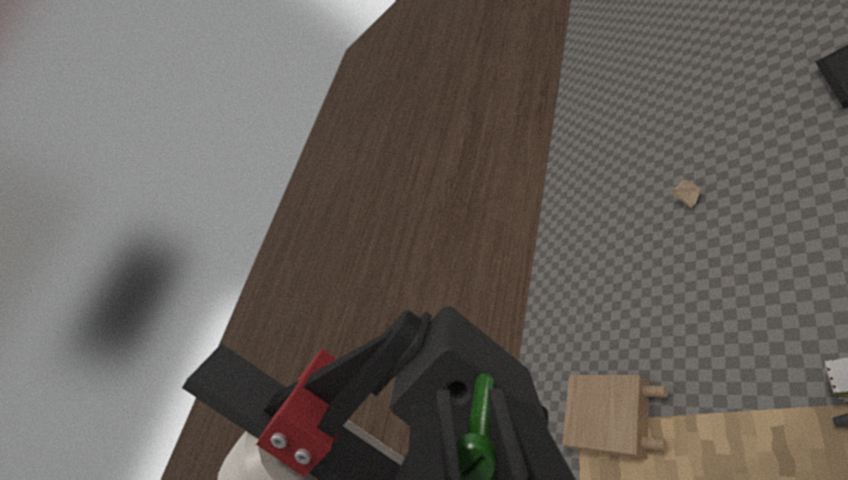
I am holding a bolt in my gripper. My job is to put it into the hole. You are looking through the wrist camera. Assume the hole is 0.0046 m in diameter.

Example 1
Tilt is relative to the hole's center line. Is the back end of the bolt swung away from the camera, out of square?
No
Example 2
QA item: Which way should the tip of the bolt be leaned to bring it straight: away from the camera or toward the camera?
The tip should be leaned 4.0° toward the camera.
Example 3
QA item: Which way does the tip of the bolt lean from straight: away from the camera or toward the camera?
The tip leans 4.0° away from the camera.
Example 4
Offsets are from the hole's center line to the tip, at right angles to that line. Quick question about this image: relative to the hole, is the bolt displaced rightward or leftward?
It's displaced rightward.
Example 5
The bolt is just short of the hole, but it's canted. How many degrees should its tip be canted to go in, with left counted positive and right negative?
+7.5°
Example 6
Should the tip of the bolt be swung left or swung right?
It should be swung left.
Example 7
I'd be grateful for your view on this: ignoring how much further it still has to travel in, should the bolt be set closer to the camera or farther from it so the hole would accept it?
farther
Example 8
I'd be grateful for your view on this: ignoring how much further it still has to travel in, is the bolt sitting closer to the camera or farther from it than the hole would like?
closer
